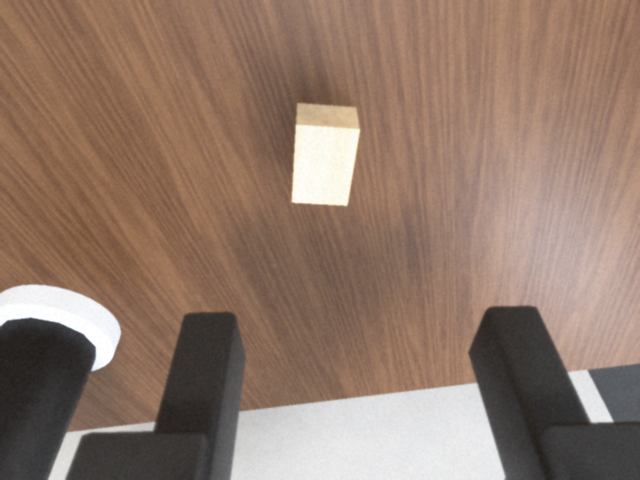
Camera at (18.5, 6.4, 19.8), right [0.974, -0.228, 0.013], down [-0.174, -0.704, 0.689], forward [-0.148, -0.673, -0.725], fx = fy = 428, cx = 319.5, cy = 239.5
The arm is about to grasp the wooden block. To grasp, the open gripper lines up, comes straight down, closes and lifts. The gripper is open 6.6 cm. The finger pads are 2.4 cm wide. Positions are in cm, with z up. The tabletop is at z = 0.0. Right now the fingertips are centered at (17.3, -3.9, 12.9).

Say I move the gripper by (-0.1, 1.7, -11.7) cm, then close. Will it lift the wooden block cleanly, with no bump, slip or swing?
No.

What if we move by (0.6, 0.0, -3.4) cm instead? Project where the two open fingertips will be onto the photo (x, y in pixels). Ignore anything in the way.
(270, 246) and (465, 242)

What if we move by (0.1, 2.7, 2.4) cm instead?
(185, 359) and (516, 352)

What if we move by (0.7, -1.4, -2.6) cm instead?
(282, 290) and (472, 286)

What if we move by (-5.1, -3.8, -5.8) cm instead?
(180, 287) and (324, 285)
